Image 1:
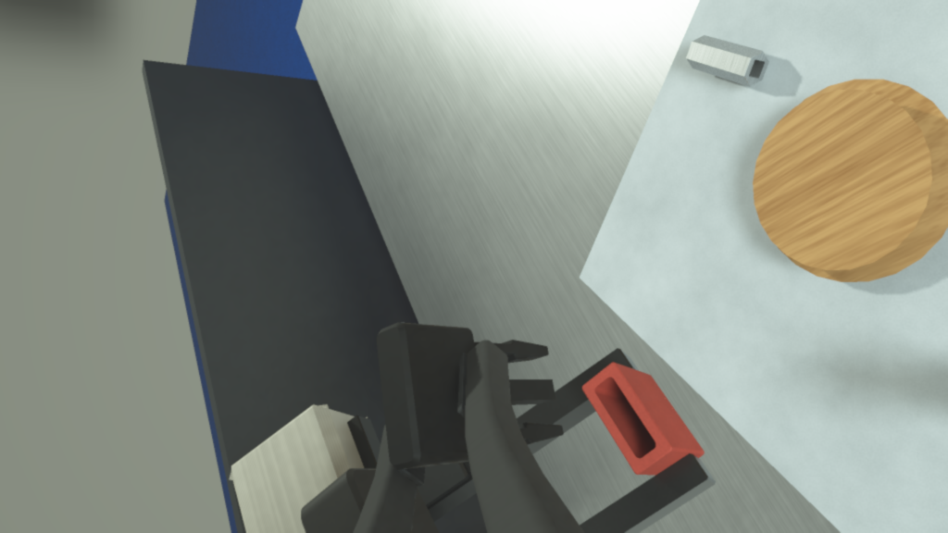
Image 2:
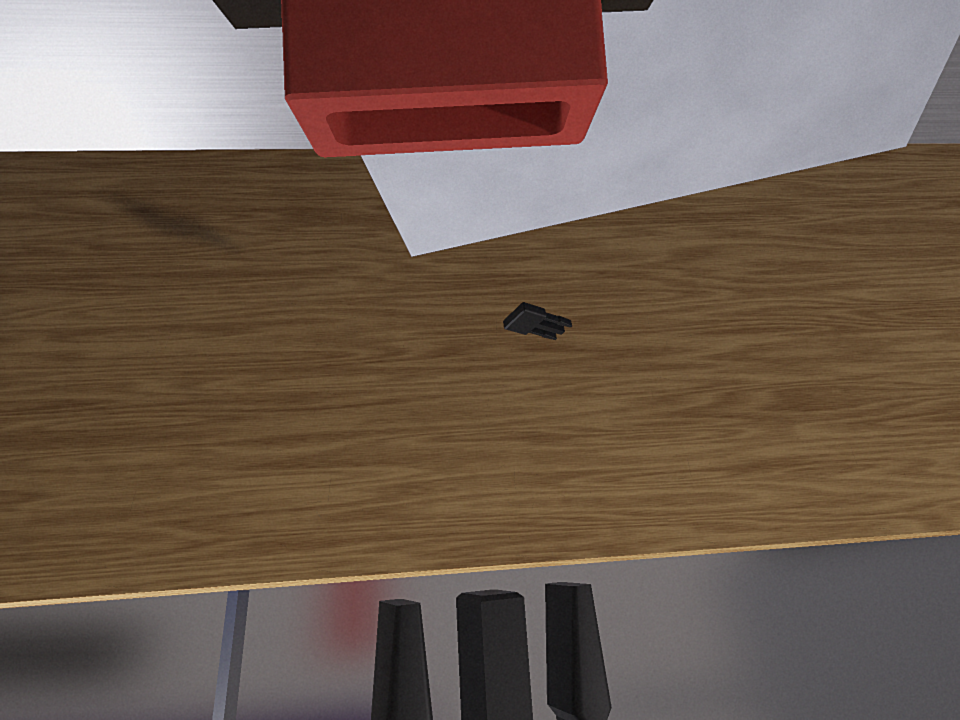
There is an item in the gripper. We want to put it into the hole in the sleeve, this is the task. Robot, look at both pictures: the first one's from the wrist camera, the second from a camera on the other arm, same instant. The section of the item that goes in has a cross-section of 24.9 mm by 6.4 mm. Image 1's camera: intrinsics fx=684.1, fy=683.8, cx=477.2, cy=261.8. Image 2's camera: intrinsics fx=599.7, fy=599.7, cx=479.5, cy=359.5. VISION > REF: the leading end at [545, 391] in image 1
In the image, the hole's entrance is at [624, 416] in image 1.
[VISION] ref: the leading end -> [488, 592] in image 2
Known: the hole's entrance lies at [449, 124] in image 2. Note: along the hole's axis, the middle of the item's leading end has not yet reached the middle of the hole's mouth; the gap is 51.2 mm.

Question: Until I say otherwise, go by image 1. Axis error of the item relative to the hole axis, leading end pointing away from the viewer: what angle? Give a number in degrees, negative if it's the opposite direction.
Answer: -7
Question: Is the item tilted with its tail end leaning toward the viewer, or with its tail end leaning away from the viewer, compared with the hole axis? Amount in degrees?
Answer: 7° away
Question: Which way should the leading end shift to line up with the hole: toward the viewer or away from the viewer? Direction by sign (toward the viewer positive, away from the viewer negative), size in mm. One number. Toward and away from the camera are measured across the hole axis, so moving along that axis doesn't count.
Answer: -0.5
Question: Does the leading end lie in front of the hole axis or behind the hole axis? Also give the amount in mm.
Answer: 0.5 mm in front
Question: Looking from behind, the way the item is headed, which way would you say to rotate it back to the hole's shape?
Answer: Counterclockwise.
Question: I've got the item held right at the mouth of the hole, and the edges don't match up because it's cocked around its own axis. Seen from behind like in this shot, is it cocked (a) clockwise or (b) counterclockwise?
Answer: a
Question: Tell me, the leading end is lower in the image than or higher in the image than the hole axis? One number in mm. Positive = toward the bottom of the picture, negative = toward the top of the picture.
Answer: -2.2
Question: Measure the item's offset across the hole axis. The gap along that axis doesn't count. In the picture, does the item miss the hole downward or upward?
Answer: It misses upward in the picture.
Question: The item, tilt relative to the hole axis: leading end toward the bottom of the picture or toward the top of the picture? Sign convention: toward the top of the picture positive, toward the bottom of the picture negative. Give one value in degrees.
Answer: 8
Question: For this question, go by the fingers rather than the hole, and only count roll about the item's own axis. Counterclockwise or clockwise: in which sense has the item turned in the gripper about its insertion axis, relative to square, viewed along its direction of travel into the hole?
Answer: Clockwise
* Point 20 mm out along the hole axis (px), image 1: [596, 410]
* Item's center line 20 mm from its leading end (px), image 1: [492, 392]
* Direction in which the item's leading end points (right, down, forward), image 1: [0.69, 0.12, 0.71]
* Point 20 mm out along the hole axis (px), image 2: [460, 301]
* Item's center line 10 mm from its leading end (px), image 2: [494, 696]
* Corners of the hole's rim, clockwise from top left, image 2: [322, 112], [572, 100], [561, 134], [338, 146]
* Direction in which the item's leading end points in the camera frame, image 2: [-0.06, -0.96, 0.28]
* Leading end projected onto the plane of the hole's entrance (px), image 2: [460, 132]
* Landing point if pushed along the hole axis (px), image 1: [627, 409]
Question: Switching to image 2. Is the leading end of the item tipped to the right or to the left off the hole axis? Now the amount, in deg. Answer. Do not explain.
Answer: 0°
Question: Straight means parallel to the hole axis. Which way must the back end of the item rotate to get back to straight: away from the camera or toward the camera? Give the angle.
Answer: Away from the camera, 11°
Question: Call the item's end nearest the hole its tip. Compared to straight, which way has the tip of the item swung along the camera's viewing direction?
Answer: Away from the camera
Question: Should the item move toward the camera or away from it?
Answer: toward
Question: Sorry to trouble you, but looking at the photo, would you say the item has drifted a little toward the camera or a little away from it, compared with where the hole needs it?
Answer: away
